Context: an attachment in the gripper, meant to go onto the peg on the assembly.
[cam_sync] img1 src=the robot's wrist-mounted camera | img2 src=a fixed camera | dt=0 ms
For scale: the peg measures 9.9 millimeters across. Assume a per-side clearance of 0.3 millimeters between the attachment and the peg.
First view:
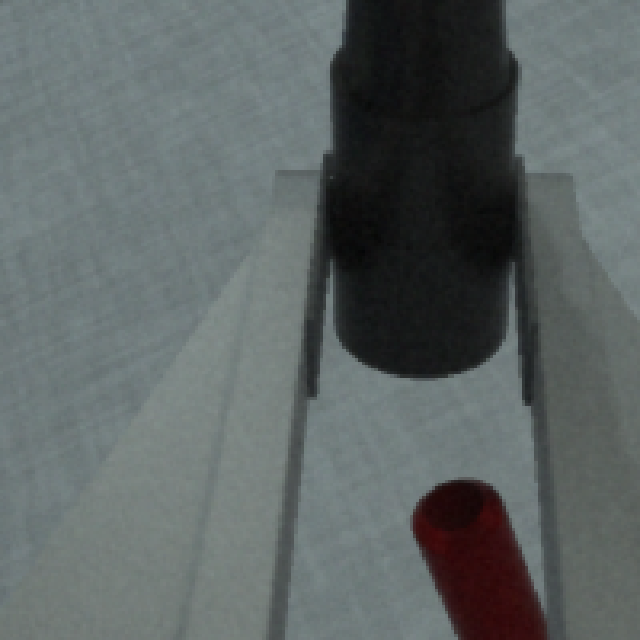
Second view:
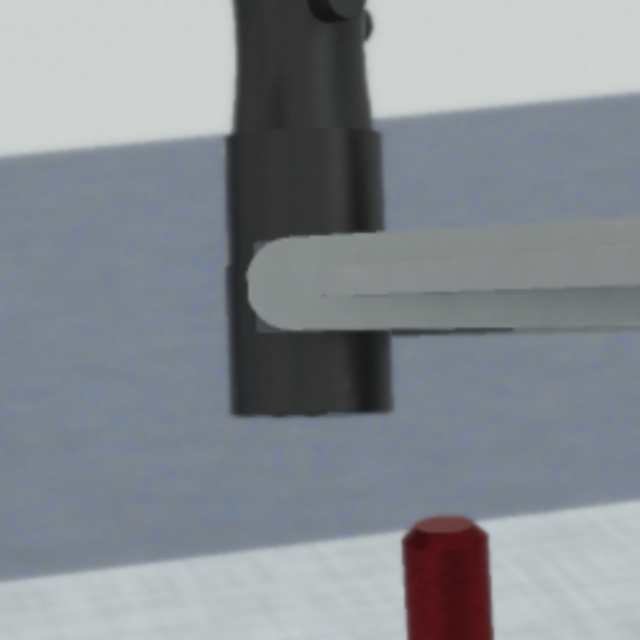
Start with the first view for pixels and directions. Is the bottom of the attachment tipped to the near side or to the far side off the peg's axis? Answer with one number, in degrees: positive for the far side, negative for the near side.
3
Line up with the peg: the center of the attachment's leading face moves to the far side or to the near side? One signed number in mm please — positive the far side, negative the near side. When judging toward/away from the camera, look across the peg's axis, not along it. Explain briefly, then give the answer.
The first view: bottom at (420, 321), peg at (453, 505)
The second view: bottom at (311, 416), peg at (444, 524)
Let g be the gap along the axis, d the offset away from the first view's camera, and s the offset to the right in the first view
s ≈ 3.7 mm
In the first view it looks 18.8 mm out along the axis: 0.68 g + 0.73 d - 0.01 s = 18.8
In the second view it looks 12.9 mm out along the axis: 0.96 g - 0.03 d + 0.29 s = 12.9
Solving: g = 12.8 mm, d = 13.9 mm
Answer: -13.9
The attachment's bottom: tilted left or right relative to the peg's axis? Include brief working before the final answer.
Bottom at (420, 321)
30 mm back along its center line: (423, 79)
If it were straight, that would be at (334, 92)
The difference has a component of 87.6 px right
At about 10.58 px/mm, that's 87.6 / 10.58 = 8.3 mm
Its tail end leans asin(8.3 / 30) = 16° that way, so its bottom points left
Answer: Left
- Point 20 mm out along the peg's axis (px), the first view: (398, 367)
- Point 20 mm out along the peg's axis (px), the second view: (434, 351)
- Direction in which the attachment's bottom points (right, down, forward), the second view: [0.03, 1.00, 0.06]
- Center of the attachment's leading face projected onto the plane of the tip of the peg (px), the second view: (319, 525)
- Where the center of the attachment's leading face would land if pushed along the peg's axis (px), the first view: (451, 404)
